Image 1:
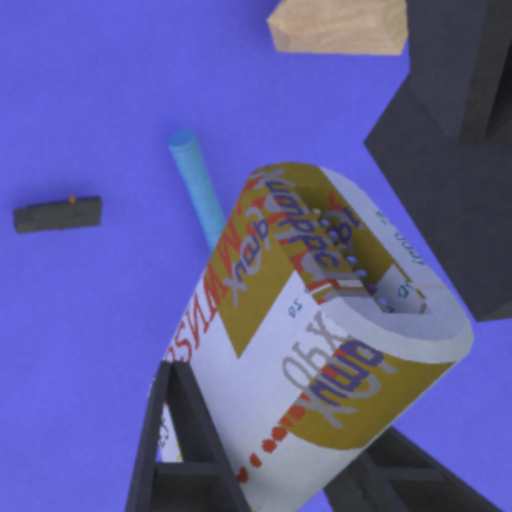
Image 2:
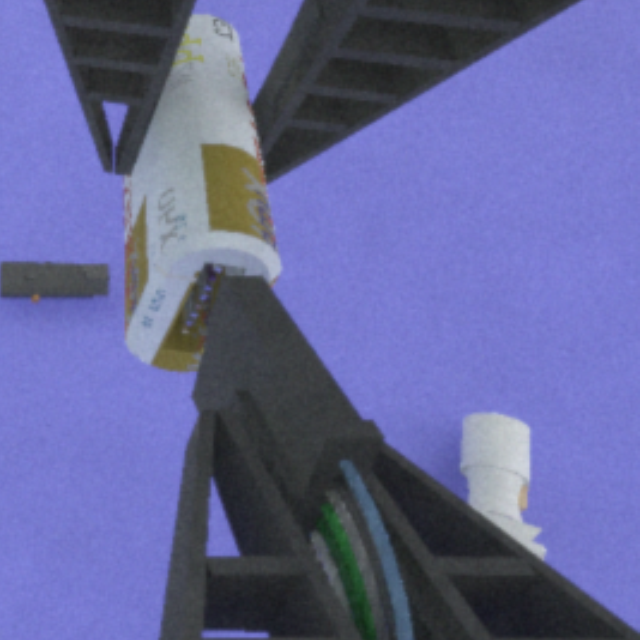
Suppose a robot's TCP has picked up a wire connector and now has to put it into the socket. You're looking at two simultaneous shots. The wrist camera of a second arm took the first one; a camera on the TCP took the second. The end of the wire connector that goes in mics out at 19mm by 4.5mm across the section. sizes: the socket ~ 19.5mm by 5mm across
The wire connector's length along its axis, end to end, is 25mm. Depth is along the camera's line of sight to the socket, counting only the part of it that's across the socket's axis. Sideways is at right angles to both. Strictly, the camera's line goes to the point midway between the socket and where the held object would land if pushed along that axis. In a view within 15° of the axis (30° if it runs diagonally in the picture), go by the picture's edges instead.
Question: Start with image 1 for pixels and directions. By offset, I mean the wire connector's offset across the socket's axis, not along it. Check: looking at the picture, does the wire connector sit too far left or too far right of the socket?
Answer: Too far right

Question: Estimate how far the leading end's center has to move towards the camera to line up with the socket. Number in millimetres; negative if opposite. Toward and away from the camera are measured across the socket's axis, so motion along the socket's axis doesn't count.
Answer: -4.3

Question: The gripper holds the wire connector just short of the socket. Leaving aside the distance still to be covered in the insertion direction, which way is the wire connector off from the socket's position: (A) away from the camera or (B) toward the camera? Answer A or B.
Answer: B

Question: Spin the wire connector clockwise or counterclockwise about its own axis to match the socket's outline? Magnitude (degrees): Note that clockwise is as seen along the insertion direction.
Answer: 3° clockwise

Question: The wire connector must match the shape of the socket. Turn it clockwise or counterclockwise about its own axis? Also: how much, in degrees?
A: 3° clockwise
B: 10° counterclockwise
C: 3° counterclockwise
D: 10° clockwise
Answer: A

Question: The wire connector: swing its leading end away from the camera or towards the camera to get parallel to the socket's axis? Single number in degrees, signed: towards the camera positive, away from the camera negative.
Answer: 19

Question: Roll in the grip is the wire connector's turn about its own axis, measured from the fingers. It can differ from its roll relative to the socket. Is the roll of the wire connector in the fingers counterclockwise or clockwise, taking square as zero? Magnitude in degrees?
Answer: 3° counterclockwise
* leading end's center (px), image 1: [438, 220]
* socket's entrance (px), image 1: [354, 242]
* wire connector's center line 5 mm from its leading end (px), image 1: [472, 186]
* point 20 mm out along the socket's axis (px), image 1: [475, 67]
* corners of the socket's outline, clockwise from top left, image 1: [291, 186], [332, 188], [434, 314], [382, 312]
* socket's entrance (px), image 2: [201, 311]
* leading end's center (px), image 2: [223, 337]
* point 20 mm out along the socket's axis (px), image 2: [214, 450]
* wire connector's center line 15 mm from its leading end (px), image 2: [278, 434]
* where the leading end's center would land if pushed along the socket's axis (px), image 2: [217, 282]
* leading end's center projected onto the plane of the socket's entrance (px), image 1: [386, 285]

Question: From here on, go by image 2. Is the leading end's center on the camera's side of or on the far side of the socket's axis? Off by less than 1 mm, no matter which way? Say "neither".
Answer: camera's side
